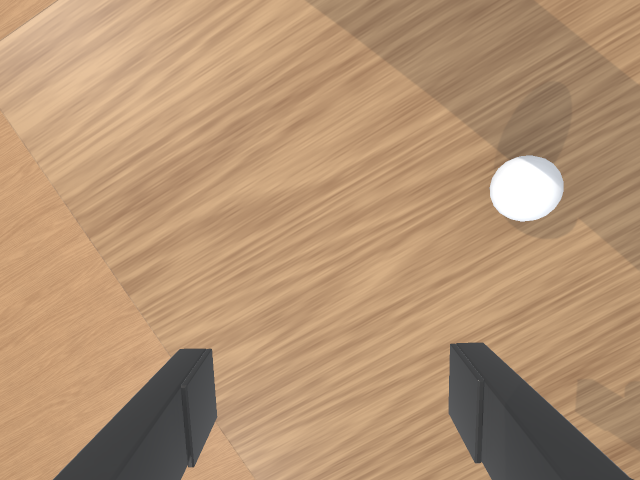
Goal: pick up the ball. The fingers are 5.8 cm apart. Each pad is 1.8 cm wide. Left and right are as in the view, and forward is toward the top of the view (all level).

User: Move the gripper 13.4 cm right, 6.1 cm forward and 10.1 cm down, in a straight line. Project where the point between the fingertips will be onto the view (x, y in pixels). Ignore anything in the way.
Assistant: (608, 156)

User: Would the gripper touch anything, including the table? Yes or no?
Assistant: Yes

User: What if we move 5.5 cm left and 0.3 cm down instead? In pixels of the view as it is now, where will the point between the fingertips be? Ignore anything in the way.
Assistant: (118, 372)

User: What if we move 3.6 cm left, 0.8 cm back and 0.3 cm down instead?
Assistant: (191, 401)
